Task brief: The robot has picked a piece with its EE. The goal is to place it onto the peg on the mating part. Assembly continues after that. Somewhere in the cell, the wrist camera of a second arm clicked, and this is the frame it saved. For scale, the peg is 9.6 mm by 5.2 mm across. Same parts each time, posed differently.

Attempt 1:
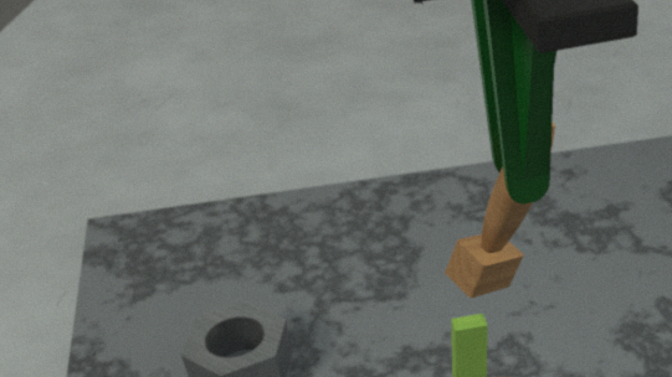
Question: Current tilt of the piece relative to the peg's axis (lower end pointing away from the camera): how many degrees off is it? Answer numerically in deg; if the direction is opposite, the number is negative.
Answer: -5
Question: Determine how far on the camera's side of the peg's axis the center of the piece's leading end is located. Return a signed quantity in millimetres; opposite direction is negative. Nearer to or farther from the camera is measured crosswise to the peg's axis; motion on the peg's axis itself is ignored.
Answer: -3
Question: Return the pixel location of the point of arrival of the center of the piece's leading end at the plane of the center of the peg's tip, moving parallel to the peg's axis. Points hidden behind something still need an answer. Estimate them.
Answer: (477, 310)

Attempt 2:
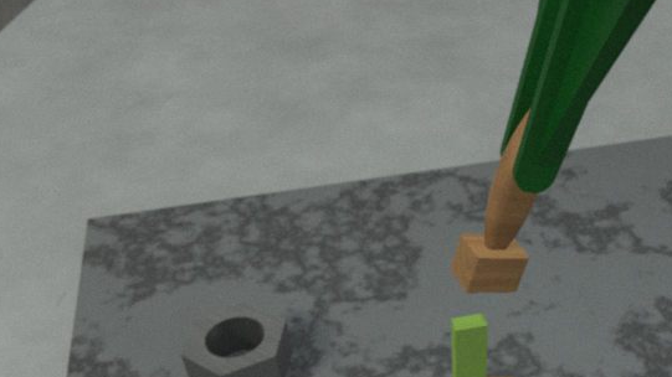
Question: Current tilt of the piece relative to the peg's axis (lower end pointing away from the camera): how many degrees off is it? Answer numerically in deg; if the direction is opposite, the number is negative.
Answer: -9
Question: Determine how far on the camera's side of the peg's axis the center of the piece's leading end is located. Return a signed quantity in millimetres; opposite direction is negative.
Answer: -1
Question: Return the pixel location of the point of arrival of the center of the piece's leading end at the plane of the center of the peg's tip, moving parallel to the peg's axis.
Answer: (482, 316)
